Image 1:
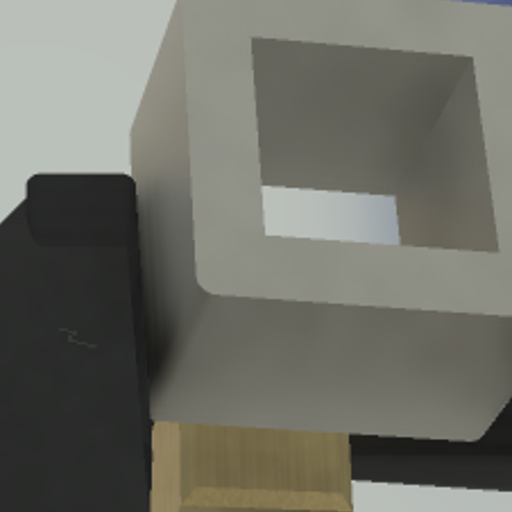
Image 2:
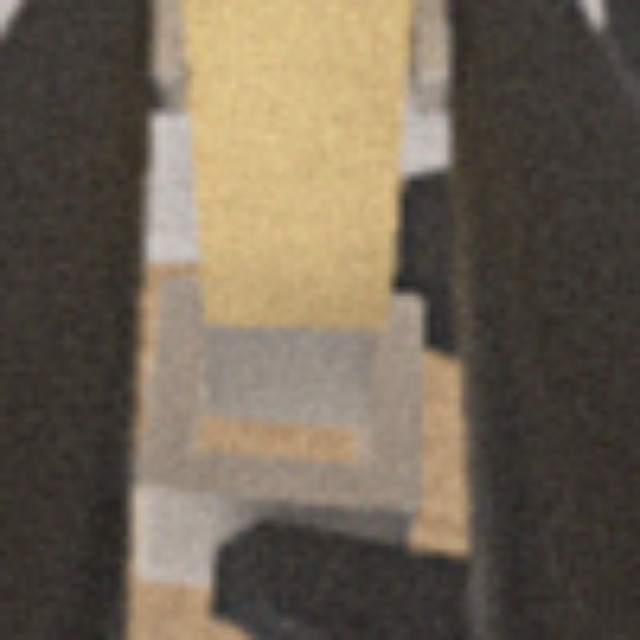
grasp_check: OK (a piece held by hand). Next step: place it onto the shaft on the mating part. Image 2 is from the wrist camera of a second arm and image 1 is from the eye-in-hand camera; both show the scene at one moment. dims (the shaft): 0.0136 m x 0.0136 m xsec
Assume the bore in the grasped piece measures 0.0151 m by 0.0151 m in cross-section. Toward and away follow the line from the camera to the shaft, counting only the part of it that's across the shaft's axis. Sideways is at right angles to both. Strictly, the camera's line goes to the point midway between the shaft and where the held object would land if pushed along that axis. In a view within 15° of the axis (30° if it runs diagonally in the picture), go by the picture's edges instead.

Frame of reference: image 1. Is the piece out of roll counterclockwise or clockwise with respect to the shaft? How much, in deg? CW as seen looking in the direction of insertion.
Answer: 1° counterclockwise

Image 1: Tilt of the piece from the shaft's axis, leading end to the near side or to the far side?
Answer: near side

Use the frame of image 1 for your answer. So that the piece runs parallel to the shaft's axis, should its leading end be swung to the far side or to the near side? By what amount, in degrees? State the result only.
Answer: 5° to the far side

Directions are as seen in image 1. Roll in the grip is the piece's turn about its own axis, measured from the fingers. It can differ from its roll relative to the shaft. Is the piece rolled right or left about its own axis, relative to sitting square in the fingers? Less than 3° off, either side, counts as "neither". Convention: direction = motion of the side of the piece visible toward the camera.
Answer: neither

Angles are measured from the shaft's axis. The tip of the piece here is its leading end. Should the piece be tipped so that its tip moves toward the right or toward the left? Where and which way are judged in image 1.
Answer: Its tip should move toward the right.

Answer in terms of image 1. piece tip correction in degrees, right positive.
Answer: 3

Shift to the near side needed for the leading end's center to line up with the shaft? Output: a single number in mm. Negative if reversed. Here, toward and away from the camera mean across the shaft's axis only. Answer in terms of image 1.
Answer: 0.6
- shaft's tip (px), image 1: (266, 422)
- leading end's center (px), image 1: (301, 278)
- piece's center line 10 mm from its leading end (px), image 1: (340, 204)
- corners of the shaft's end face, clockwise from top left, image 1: (193, 353), (334, 360), (341, 493), (196, 487)
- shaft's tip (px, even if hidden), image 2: (299, 262)
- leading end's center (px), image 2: (286, 387)
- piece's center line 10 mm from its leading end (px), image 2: (279, 445)
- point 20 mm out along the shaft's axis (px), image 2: (298, 383)
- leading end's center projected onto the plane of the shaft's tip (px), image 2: (285, 248)
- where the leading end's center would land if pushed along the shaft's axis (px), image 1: (249, 408)

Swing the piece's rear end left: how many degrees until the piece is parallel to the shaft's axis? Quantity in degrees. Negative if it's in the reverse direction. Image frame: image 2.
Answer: -4

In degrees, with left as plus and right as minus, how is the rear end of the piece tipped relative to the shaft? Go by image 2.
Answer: +4°

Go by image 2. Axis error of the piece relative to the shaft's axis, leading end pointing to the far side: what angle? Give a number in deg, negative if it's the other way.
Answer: 5
